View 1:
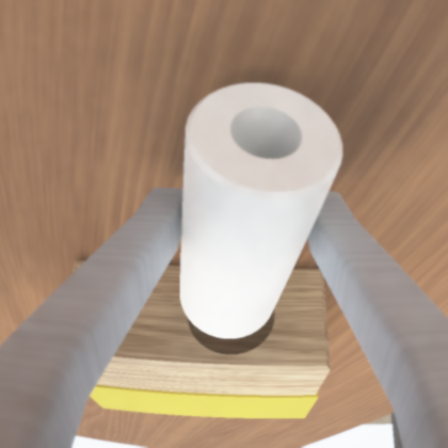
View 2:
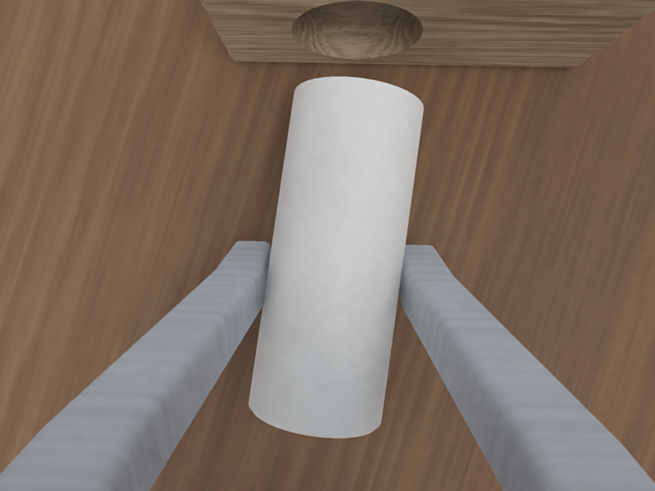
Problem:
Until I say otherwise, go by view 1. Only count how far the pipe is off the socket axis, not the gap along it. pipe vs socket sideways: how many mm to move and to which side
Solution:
1 mm, right

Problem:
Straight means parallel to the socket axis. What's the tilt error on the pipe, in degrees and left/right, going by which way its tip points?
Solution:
7° left

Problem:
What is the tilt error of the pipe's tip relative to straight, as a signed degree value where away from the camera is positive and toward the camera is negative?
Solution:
+3°
